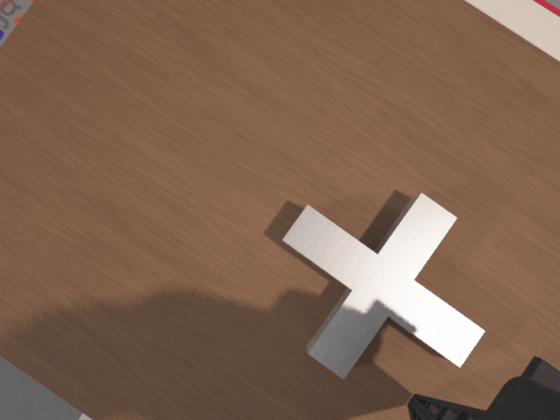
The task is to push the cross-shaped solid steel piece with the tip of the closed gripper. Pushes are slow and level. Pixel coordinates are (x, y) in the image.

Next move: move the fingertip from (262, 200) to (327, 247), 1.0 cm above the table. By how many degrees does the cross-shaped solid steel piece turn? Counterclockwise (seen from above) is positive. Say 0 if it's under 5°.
0
